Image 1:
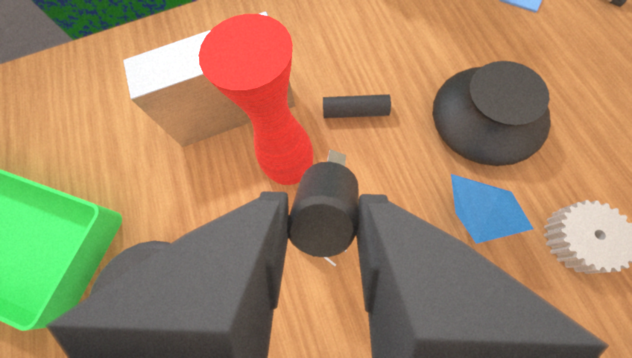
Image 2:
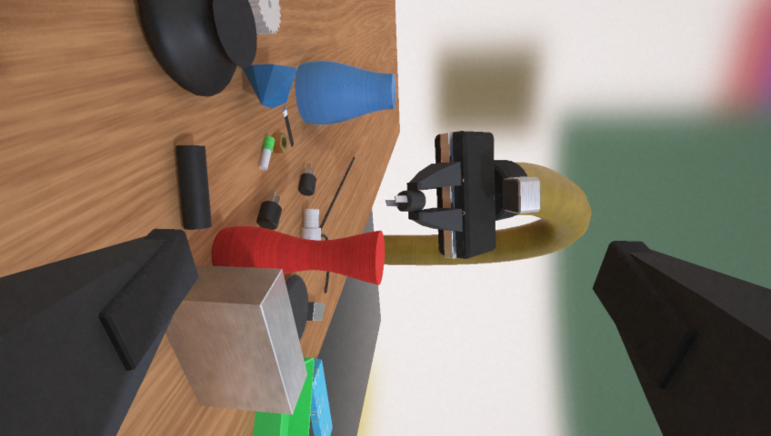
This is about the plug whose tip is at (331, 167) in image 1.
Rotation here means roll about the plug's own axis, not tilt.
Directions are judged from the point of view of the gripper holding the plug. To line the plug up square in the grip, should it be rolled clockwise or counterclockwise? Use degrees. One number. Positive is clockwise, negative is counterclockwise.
-19
